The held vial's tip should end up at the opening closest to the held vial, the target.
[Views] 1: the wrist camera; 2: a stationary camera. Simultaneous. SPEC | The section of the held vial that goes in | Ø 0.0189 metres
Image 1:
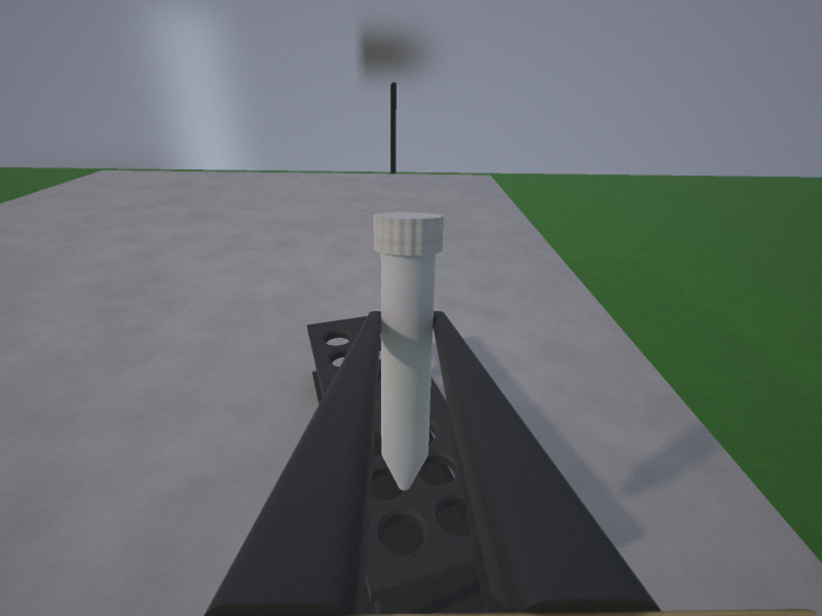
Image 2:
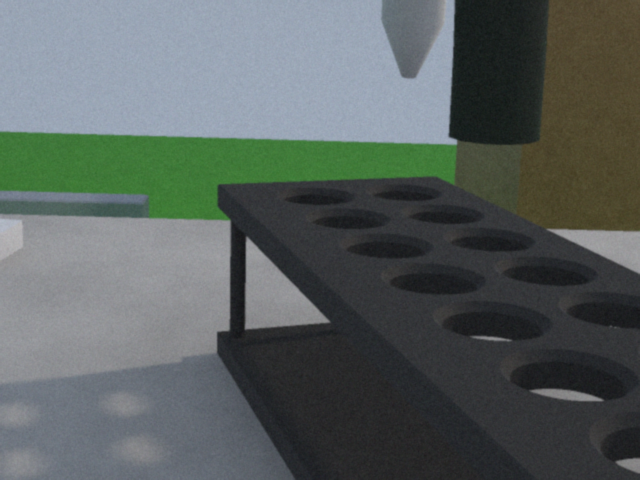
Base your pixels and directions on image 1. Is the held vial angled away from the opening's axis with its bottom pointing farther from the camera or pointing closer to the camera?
closer

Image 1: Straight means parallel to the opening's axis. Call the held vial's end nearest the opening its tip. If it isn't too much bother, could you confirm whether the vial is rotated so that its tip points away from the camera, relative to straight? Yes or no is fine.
No

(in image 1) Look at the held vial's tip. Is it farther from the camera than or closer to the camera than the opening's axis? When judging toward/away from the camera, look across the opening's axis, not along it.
closer

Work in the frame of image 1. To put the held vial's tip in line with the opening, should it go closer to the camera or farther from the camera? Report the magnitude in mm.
3.6 mm farther
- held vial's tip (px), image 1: [404, 486]
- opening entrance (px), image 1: [403, 530]
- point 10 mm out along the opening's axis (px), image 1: [403, 516]
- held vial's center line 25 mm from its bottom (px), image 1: [405, 434]
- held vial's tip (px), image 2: [408, 76]
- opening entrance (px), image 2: [404, 192]
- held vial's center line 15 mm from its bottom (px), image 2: [412, 27]
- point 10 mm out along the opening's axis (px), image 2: [405, 160]
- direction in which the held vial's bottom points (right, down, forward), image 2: [-0.03, 0.89, 0.45]
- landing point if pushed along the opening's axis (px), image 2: [402, 189]
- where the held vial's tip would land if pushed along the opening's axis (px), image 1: [403, 538]
